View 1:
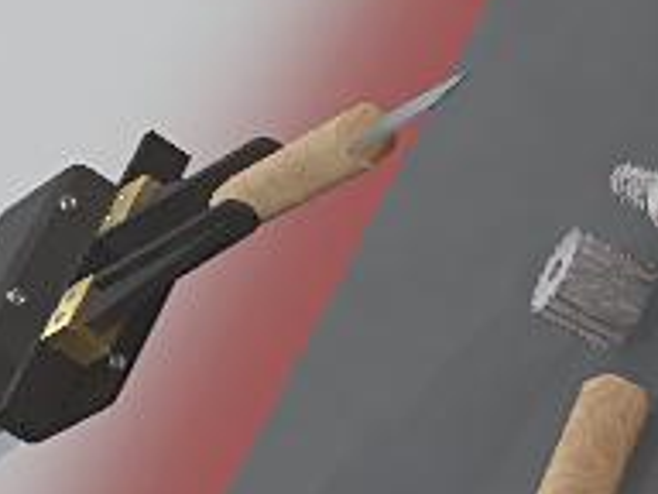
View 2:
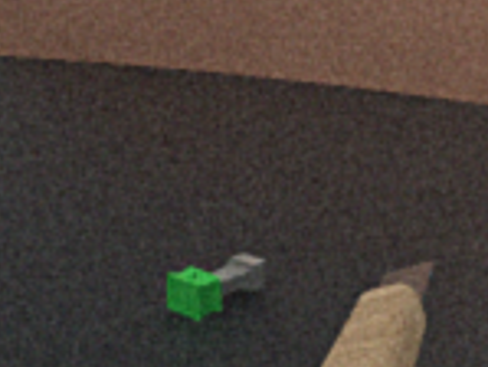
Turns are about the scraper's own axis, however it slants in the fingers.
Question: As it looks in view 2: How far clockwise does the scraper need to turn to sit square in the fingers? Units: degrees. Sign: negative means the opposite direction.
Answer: 19

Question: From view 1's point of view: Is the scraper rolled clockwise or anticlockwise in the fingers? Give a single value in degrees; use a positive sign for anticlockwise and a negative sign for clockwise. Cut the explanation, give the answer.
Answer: -19

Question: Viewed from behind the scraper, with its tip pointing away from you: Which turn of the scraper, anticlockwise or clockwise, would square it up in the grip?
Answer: Clockwise

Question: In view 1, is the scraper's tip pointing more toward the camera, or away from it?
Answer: Toward

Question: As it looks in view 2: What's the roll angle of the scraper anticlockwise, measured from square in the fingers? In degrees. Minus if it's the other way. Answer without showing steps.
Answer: 19
